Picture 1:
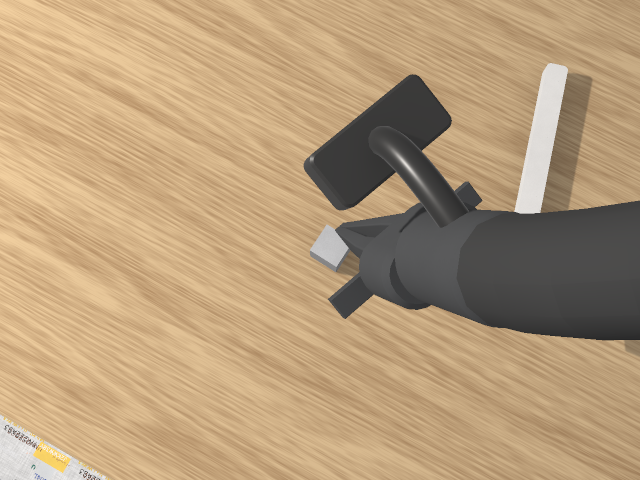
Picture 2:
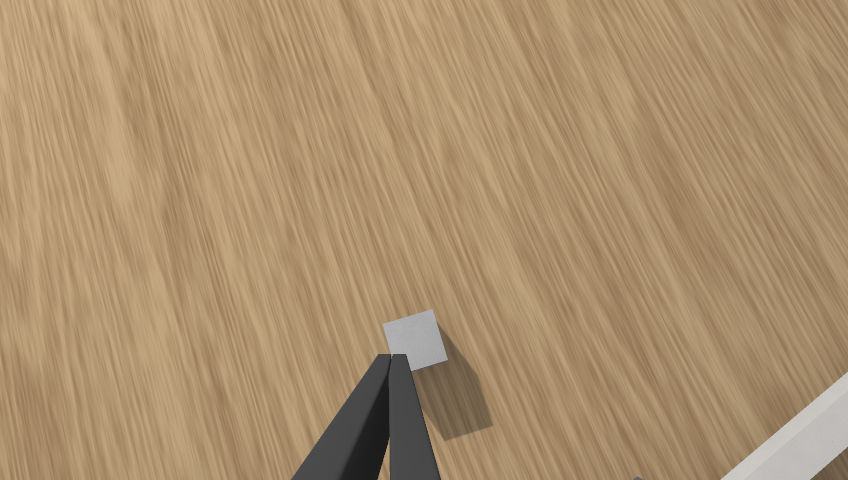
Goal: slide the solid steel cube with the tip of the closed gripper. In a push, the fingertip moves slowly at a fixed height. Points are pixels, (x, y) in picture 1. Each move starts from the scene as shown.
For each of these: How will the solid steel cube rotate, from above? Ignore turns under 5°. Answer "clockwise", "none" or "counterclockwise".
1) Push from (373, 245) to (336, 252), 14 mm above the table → none
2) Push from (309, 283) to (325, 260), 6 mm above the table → none
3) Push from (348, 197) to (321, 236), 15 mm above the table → counterclockwise
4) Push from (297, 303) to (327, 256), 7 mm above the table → none
